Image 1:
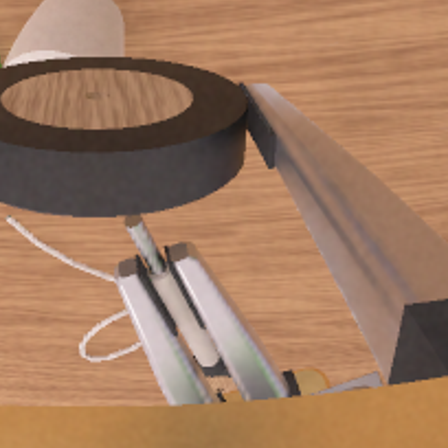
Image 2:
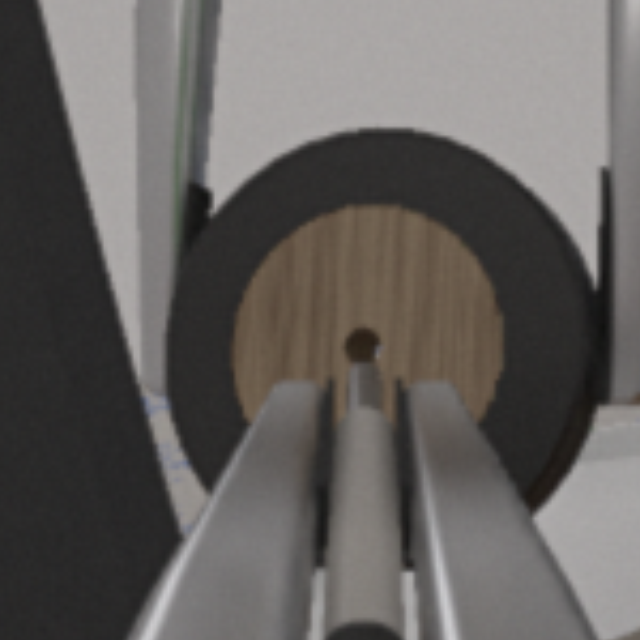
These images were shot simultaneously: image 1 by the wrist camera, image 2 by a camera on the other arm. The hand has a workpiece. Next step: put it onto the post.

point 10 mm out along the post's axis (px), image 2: (364, 354)
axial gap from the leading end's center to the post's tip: 20.8 mm
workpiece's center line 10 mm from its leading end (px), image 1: (97, 106)
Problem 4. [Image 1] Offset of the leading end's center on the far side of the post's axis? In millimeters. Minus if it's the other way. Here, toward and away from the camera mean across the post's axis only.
2.1
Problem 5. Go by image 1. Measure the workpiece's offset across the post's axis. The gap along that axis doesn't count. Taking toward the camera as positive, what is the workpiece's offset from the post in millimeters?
-2.1 mm
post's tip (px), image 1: (132, 220)
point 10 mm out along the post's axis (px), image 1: (117, 192)
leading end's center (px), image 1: (97, 152)
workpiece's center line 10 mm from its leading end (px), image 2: (388, 354)
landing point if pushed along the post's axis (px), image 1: (130, 213)
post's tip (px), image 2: (364, 378)
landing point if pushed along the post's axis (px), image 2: (361, 395)
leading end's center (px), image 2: (362, 346)
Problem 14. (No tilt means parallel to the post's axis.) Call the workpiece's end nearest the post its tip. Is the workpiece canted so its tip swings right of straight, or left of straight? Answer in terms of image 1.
Left
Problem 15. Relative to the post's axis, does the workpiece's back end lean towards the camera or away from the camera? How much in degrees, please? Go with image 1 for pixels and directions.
away, 17.5 degrees
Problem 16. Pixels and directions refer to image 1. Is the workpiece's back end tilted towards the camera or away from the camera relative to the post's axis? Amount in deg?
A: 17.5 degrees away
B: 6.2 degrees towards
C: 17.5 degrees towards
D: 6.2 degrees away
A
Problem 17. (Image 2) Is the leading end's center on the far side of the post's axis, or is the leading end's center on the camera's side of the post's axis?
far side
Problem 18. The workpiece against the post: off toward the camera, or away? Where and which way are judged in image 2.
away
